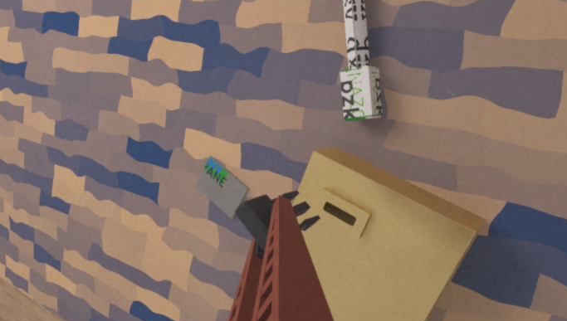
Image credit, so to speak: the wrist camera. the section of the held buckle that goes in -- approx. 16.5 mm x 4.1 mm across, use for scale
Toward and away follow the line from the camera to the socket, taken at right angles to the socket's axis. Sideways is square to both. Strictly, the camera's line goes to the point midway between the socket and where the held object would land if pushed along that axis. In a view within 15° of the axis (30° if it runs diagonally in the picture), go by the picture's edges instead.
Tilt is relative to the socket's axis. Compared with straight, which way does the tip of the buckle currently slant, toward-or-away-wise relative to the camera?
Toward the camera

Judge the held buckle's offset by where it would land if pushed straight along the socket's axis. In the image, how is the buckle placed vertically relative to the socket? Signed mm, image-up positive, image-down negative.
+8.3 mm

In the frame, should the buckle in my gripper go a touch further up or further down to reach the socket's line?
down

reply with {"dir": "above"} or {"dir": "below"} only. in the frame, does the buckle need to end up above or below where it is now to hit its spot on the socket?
{"dir": "below"}

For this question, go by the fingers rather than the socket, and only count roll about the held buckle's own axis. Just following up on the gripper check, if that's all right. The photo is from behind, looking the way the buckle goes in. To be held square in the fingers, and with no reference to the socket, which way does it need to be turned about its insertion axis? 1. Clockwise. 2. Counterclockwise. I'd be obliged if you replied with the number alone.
2

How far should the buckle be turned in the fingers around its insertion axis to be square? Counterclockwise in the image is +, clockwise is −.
11.3°

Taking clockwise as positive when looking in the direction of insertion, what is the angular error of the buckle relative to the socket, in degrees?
21.5°

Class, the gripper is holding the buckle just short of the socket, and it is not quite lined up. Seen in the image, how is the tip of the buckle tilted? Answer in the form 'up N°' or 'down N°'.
up 1.6°

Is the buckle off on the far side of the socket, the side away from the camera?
No
